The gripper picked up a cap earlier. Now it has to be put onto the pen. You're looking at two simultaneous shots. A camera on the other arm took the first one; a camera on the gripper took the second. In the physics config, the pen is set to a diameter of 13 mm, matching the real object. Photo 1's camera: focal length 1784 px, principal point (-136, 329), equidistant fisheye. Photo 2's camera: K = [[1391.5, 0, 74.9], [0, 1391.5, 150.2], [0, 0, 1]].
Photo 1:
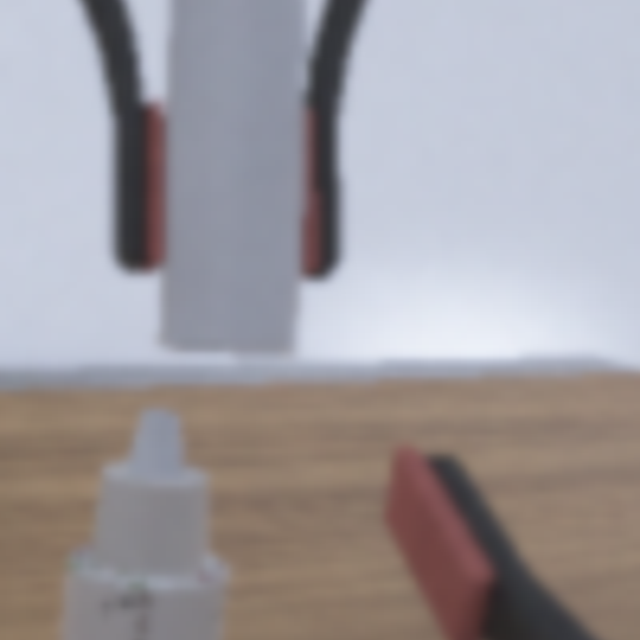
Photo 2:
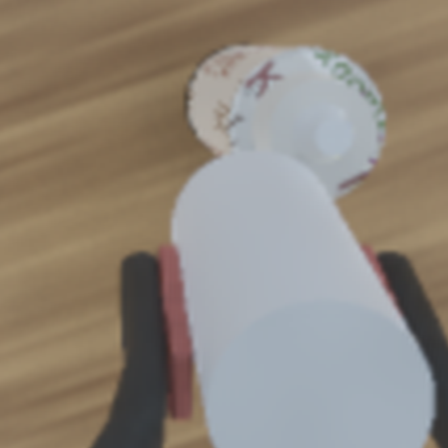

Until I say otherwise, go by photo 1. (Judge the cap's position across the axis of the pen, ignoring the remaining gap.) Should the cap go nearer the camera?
Yes

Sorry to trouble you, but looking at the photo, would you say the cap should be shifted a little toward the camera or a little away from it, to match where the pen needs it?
toward

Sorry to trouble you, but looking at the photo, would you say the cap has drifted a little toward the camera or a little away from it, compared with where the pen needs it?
away

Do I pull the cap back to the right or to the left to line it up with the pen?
left

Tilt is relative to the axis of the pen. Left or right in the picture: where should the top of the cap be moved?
Right

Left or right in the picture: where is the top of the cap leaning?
Left

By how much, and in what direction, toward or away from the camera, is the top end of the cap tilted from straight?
10° away from the camera

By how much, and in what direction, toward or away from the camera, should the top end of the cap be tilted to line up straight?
10° toward the camera

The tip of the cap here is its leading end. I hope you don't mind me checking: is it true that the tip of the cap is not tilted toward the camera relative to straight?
No
